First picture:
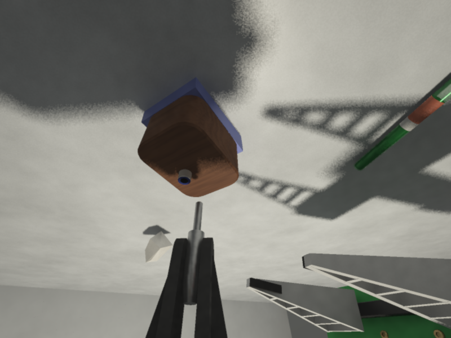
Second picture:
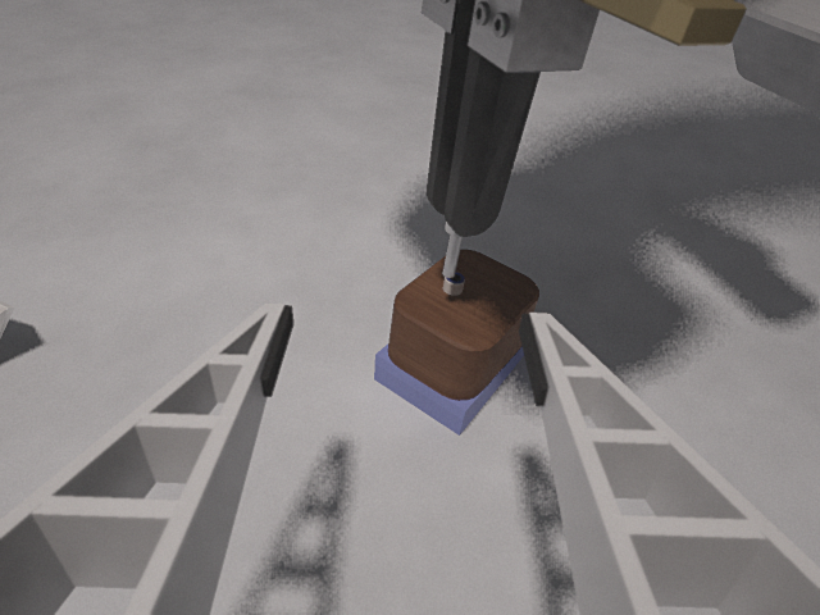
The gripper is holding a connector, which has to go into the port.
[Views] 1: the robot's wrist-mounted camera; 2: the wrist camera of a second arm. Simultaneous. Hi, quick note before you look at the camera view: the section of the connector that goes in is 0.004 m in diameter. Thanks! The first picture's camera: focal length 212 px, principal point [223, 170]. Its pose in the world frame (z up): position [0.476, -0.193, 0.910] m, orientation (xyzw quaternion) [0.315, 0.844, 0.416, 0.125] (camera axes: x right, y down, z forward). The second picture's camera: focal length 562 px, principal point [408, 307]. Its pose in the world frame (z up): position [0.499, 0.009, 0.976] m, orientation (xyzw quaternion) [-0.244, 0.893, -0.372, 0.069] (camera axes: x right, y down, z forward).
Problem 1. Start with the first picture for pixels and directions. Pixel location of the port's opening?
[184, 180]

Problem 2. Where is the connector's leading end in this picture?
[199, 202]

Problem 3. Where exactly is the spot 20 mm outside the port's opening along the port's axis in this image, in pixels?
[178, 212]

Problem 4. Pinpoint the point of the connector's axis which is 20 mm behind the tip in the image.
[196, 237]

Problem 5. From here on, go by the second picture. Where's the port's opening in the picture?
[455, 277]

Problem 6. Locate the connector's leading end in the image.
[448, 275]

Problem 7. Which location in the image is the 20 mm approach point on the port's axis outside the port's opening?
[465, 230]

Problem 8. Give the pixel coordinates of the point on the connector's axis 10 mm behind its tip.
[453, 250]

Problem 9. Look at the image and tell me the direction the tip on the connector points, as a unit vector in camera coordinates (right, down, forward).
[-0.12, 0.75, 0.65]

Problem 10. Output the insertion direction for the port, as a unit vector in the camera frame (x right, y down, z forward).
[-0.12, 0.75, 0.65]

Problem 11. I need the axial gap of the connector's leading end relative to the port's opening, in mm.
8.9

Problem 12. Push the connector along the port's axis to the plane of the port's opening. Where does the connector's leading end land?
[444, 295]

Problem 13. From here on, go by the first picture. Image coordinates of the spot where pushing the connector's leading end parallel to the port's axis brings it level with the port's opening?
[200, 189]

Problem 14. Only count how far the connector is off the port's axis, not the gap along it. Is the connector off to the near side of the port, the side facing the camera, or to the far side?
far

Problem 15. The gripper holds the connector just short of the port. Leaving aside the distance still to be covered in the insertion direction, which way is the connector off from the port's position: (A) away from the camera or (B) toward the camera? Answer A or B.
A

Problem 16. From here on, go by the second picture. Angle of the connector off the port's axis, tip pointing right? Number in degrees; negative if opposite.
0

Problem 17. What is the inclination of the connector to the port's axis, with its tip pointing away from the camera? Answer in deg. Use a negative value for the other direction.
0
